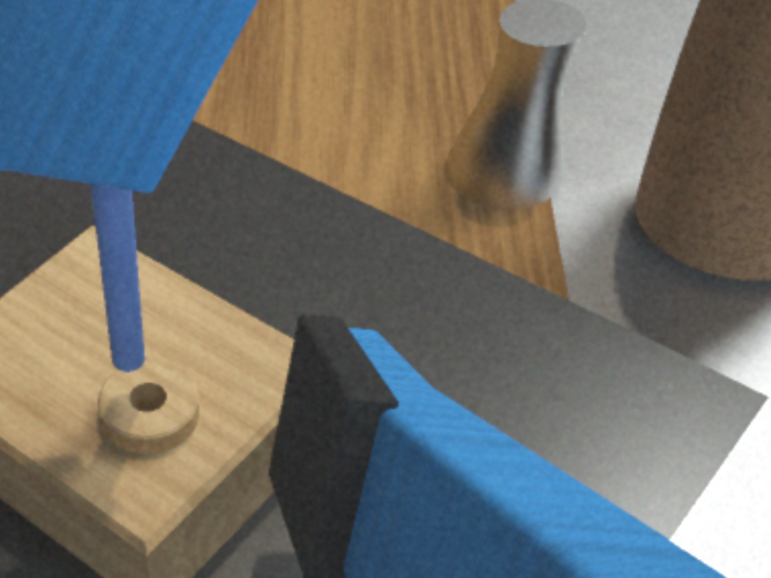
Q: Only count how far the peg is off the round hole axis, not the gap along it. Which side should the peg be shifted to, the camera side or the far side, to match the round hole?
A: The camera side, 1 mm.

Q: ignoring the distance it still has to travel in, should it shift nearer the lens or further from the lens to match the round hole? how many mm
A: nearer the lens, 1 mm

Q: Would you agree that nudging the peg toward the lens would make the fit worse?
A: No

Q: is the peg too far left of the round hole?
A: yes

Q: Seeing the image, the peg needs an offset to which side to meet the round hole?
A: The right

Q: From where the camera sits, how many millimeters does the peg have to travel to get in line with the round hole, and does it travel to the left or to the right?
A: 2 mm, to the right

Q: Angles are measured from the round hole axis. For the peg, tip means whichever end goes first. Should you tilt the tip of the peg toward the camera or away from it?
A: toward

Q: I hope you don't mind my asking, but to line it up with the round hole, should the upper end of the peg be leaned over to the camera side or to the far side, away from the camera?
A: Far side

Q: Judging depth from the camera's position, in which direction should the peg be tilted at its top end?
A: Away from the camera's position
